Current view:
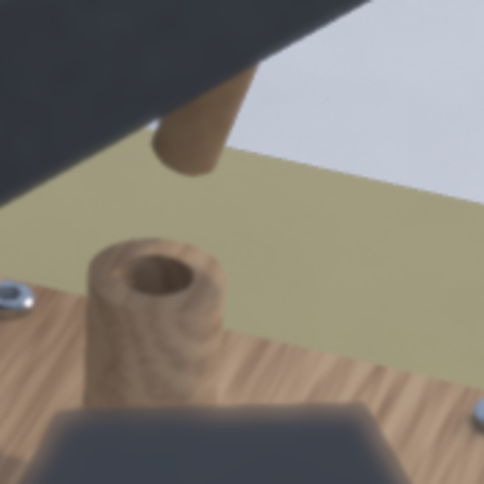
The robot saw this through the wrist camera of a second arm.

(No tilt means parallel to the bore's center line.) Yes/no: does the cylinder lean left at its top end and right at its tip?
no

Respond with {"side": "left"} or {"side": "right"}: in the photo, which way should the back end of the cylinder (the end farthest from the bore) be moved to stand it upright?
{"side": "left"}

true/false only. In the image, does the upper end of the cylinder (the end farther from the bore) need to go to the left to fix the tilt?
true

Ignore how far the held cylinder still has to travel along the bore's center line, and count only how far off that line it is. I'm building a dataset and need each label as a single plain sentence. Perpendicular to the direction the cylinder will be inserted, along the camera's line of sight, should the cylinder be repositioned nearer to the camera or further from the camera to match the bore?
It should be repositioned nearer to the camera.

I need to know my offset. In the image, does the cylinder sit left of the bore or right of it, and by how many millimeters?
Right of it, 2 mm

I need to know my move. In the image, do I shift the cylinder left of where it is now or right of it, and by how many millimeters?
Left of it, 2 mm

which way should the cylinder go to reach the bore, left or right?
left
